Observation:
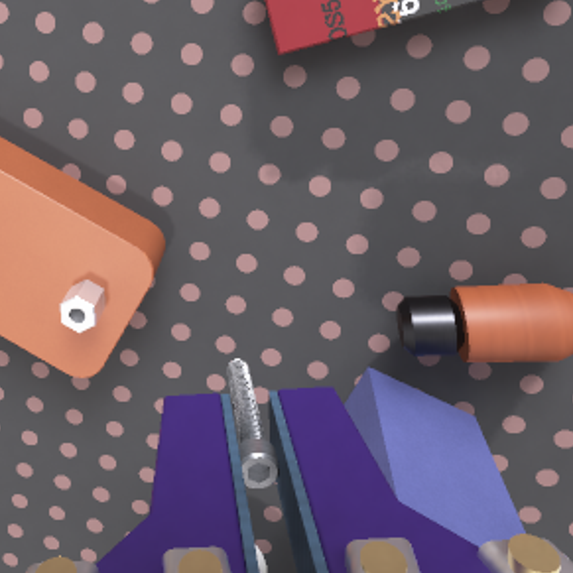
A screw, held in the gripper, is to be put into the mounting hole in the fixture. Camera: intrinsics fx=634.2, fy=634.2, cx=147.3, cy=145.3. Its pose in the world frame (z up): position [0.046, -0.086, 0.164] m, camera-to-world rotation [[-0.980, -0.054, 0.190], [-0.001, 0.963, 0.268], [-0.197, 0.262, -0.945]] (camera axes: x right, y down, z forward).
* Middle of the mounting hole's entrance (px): (77, 315)
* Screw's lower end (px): (237, 368)
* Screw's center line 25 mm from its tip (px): (258, 471)
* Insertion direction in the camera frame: [0.20, -0.26, 0.94]
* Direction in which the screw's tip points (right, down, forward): [0.02, -0.26, 0.97]
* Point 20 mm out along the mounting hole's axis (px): (50, 362)
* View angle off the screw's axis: 35 degrees
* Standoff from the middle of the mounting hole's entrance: 34.7 mm
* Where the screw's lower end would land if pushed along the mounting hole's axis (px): (247, 279)
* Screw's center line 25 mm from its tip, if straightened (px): (226, 470)
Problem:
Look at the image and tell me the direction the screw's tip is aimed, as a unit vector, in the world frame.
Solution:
[0.18, 0.01, -0.98]
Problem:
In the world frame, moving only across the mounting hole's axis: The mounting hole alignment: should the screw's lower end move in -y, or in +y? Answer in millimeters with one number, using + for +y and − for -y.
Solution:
14.3
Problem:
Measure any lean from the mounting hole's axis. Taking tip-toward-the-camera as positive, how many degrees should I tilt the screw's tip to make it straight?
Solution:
4 degrees
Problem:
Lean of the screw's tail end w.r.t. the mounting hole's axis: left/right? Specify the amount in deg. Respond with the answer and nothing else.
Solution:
Right, 10 degrees
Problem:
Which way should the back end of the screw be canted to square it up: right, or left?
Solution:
It should be canted left.
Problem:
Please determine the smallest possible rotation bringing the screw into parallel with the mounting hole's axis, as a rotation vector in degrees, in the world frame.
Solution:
[-1, 10, 0]
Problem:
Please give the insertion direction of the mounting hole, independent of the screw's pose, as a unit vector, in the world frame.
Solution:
[0.00, 0.00, -1.00]
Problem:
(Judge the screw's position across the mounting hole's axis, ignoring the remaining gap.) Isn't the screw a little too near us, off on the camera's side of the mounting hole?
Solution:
Yes
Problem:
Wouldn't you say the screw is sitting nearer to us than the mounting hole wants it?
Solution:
Yes
